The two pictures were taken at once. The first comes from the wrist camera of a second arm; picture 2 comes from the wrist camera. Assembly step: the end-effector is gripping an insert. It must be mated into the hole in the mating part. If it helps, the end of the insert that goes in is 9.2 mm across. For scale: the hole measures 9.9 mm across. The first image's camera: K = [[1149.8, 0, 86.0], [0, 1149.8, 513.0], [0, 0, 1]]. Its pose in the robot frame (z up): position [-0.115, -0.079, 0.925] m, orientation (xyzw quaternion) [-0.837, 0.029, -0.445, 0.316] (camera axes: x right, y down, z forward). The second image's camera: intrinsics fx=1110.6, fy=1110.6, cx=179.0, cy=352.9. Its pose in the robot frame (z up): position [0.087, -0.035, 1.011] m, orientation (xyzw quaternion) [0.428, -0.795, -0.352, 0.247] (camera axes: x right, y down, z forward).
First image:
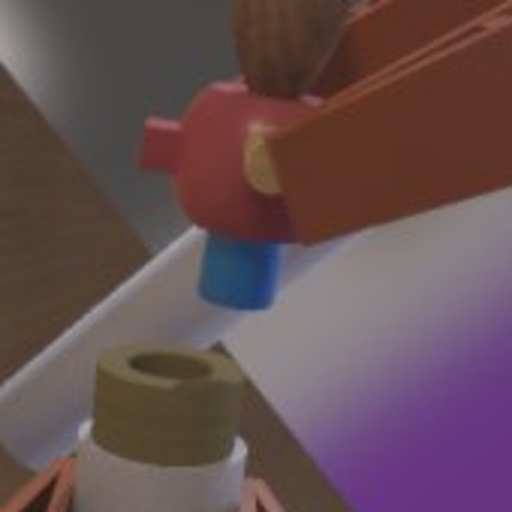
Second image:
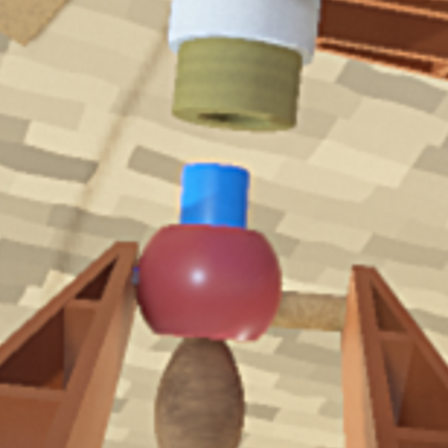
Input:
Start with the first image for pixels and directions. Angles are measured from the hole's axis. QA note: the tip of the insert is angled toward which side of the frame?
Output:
Left
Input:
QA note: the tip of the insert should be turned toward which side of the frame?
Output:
Right
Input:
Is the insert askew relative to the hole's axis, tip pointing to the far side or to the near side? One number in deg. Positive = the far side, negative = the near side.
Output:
1
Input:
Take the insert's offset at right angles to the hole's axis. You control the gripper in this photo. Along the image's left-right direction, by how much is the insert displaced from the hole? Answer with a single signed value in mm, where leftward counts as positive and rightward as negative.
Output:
-6.5 mm
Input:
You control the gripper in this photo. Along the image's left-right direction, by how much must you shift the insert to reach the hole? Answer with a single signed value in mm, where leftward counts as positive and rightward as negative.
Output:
+6.5 mm
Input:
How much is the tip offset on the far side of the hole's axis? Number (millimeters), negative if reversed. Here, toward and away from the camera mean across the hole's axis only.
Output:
3.0
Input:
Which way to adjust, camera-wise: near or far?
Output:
Near.
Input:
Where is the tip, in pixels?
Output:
(234, 299)
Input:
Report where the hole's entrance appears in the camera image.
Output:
(170, 365)
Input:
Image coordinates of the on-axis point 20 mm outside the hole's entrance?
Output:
(190, 193)
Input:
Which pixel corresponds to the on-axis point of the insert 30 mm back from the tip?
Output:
(287, 25)
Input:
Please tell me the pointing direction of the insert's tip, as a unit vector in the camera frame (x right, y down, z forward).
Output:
[-0.13, 0.89, 0.44]
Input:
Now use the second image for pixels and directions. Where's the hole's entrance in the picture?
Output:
(233, 120)
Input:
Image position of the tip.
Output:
(216, 169)
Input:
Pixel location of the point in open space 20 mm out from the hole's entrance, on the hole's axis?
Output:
(218, 261)
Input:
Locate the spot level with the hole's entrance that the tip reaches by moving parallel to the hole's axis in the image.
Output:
(222, 110)
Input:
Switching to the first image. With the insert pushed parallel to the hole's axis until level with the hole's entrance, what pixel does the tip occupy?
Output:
(226, 364)
